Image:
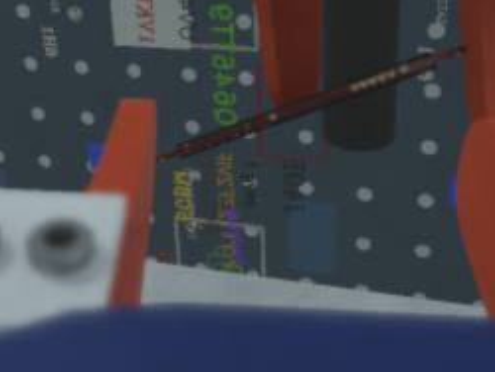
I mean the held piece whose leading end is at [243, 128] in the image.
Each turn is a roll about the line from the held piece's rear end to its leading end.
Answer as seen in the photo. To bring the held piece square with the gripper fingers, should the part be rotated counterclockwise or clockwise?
clockwise
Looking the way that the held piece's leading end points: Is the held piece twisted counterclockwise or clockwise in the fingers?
clockwise
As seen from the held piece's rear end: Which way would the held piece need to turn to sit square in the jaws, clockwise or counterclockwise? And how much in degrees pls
counterclockwise, 21°
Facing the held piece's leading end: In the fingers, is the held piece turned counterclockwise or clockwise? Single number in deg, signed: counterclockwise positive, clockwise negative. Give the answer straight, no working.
21
